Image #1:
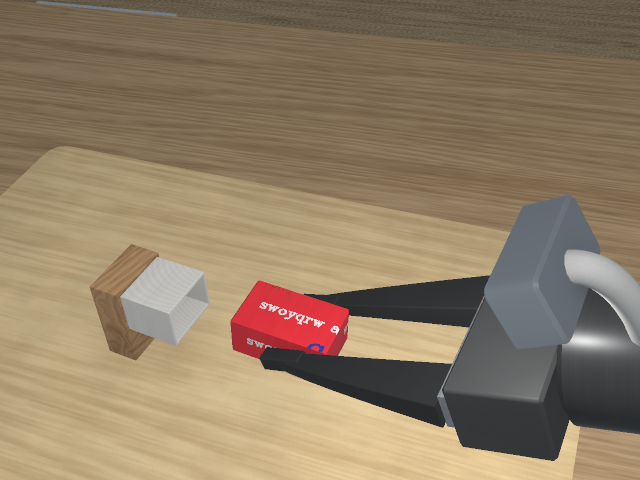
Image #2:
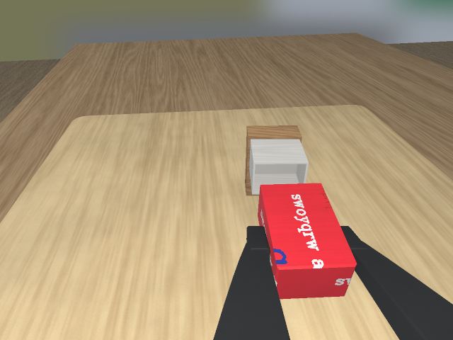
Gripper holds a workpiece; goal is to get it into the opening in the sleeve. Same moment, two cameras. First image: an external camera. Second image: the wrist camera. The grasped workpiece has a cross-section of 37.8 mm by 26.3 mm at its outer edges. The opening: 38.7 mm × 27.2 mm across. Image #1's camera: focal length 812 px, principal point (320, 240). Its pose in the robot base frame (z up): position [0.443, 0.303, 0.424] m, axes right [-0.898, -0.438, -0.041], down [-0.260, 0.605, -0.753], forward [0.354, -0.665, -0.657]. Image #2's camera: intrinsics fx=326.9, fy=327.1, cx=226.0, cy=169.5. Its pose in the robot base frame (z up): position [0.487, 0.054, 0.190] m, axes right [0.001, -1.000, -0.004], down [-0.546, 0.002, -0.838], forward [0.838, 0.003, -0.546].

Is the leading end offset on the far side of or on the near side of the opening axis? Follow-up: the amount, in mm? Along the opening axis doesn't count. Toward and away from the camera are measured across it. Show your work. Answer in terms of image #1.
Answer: Image #1: leading end at (244, 314), opening at (190, 308)
Image #2: leading end at (287, 198), opening at (279, 178)
Let g be the gap along the axis, d the offset away from image #1's camera, and s the offset downward in image #1
s ≈ -7.8 mm
In image #1 it looks 32.7 mm out along the axis: 0.88 g + 0.47 d = 32.7
In image #2 it looks 13.5 mm out along the axis: 0.58 g + 0.75 d + 0.31 s = 13.5
Solving: g = 44.0 mm, d = -12.8 mm
So: 12.8 mm to the near side
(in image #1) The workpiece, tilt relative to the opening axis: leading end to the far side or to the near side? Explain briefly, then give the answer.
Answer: If it were straight, the workpiece would be seen about 66° from end-on
It's seen about 71° from end-on
Its rear end leans 71 - 66 = 5° to the far side, so its leading end points to the near side
So: near side
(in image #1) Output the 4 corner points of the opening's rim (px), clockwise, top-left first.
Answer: (203, 274), (208, 303), (177, 343), (170, 314)
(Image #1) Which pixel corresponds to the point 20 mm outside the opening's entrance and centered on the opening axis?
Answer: (216, 317)
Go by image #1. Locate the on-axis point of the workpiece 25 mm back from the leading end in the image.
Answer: (281, 326)
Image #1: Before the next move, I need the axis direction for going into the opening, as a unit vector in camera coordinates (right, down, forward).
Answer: [-0.90, -0.26, 0.35]
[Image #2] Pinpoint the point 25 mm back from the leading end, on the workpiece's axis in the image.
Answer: (296, 227)
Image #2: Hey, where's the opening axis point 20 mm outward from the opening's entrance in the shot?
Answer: (283, 194)
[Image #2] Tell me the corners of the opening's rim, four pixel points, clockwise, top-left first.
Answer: (255, 164), (306, 164), (302, 192), (253, 193)
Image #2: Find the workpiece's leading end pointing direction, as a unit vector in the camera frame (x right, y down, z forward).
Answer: [-0.05, -0.60, 0.80]
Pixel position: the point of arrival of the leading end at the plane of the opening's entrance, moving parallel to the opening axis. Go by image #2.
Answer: (278, 162)
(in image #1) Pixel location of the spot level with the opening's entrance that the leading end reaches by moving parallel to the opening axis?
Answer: (185, 294)
